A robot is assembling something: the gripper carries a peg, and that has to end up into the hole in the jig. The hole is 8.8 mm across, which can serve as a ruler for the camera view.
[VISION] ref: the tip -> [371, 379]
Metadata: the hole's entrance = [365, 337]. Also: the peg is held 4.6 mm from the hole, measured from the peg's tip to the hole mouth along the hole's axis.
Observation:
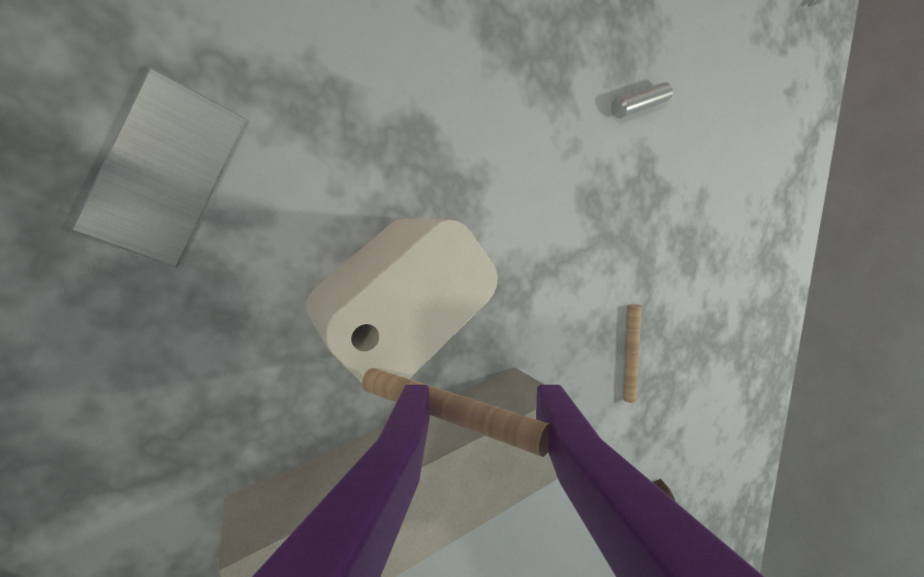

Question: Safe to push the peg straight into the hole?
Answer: Not yet. Swing the peg's rear end 26.9 degrees to the left, pivoting on its tip. Shift the peg 12.1 mm toward the top of the picture. Then push it straight in.
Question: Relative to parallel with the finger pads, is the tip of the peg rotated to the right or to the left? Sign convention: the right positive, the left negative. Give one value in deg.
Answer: -53.5
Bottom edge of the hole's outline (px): [366, 351]
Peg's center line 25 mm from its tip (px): [433, 401]
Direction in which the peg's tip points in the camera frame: [-0.80, -0.11, 0.58]
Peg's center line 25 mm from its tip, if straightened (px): [396, 413]
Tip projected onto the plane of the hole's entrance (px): [367, 374]
